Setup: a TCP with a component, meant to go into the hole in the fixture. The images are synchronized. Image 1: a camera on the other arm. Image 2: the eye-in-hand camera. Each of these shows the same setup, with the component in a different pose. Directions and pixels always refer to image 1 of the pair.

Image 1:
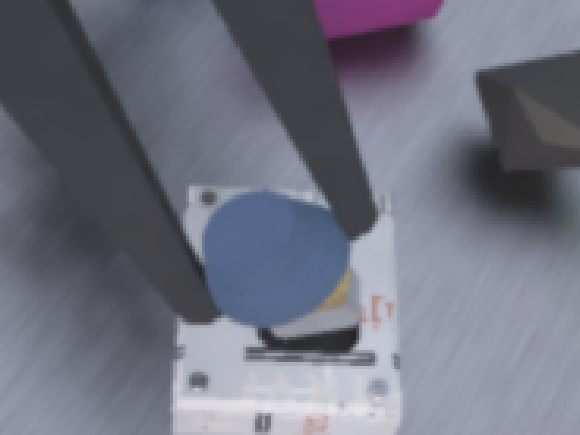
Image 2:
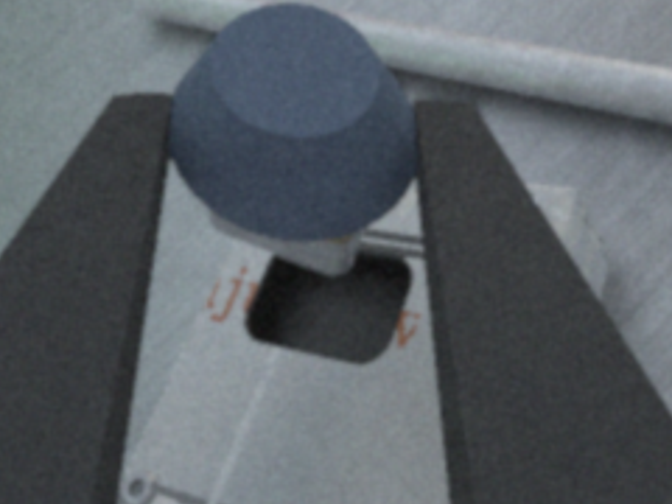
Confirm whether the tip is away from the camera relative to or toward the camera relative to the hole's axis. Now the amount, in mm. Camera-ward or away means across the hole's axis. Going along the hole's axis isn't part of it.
Toward, 4.0 mm

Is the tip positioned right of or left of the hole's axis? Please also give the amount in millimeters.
Right, 1.7 mm

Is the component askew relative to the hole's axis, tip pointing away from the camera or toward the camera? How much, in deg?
Away, 7°

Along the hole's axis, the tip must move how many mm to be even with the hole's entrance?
14.0 mm

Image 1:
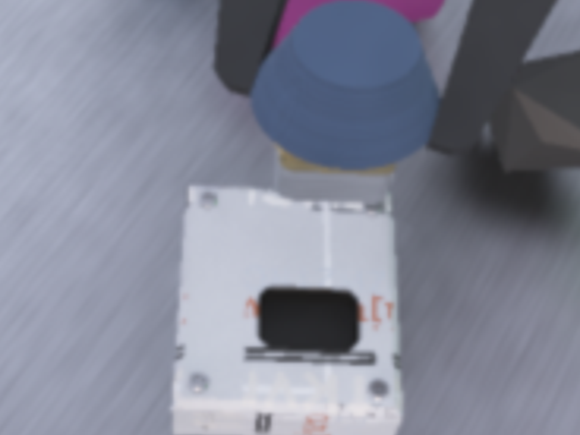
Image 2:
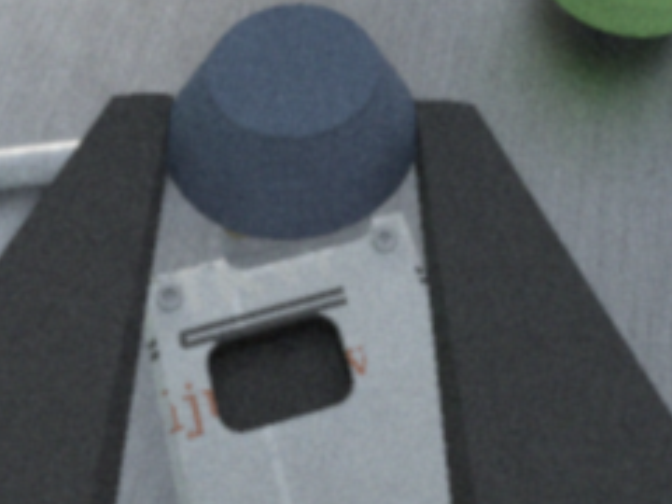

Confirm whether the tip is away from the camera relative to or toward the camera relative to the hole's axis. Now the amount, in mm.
Away, 0.2 mm

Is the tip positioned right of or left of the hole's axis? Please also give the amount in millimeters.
Left, 1.2 mm

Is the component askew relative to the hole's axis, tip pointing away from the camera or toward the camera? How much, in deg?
0°

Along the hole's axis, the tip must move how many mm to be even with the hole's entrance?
58.9 mm

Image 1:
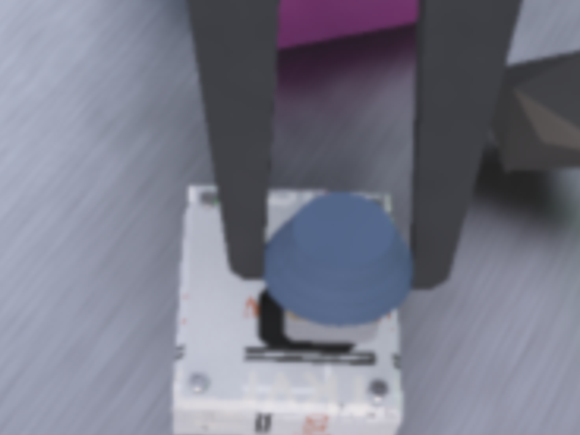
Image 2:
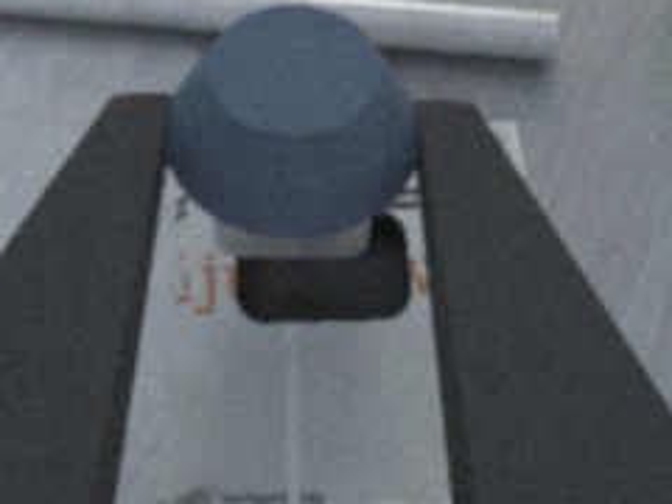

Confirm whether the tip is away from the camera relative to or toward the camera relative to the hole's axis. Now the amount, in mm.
Toward, 2.7 mm

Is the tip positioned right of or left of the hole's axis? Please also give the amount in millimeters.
Right, 4.8 mm

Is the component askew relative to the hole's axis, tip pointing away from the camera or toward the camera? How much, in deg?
Toward, 2°

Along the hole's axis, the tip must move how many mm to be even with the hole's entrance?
7.6 mm

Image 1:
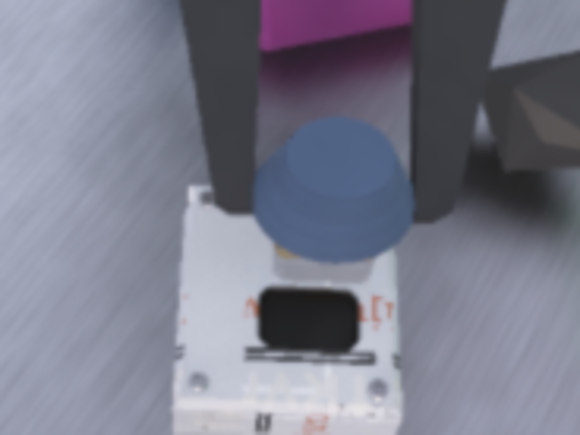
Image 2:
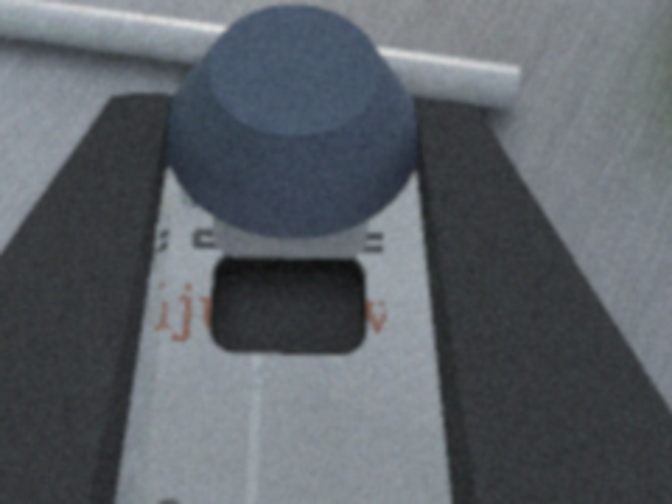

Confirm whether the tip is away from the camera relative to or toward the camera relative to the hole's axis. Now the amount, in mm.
0.0 mm

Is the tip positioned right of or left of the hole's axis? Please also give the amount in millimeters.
0.0 mm

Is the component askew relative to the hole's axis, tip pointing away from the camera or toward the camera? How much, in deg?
0°

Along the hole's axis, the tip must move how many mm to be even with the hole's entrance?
28.8 mm

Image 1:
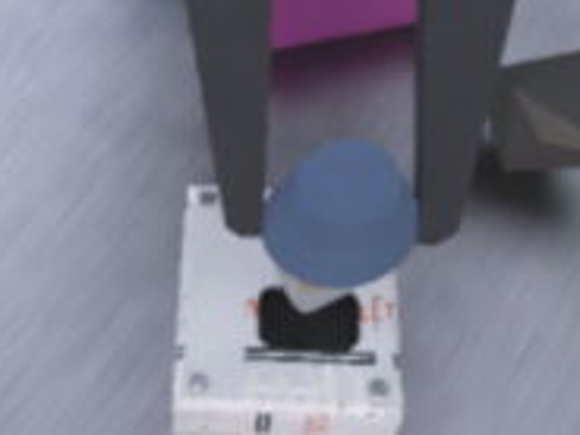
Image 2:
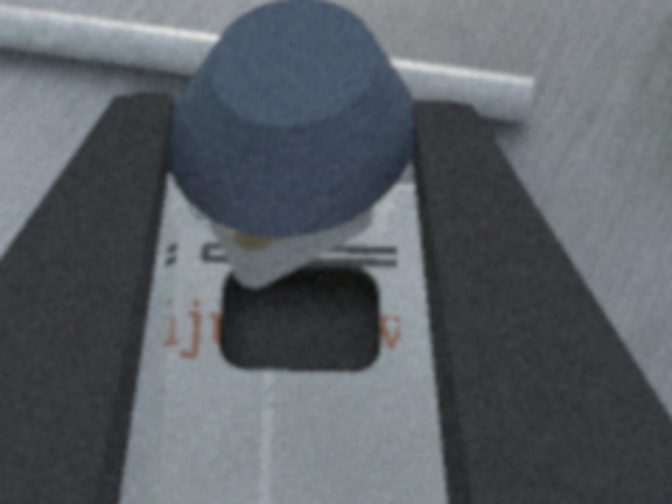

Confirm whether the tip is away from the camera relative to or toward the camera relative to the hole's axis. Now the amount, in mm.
Toward, 1.5 mm

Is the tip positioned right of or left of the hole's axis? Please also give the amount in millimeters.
Right, 2.0 mm

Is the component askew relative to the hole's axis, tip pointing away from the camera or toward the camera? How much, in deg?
Away, 2°

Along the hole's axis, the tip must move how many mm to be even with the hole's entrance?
25.7 mm
